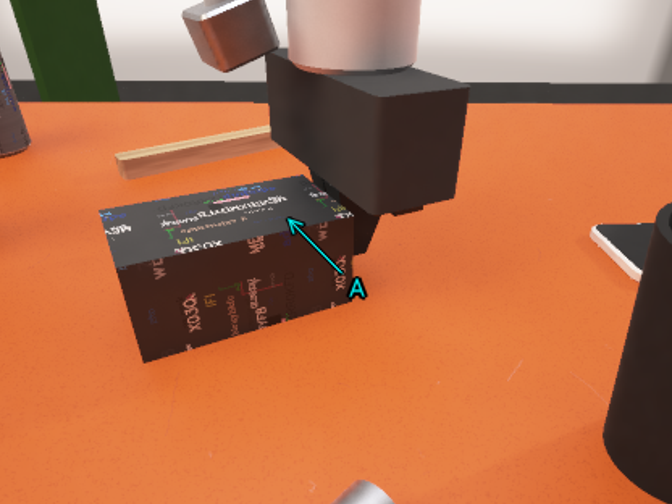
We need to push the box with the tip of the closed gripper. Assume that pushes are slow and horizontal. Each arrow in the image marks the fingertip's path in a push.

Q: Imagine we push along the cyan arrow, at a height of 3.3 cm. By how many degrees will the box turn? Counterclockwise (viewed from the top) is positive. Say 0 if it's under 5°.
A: 43
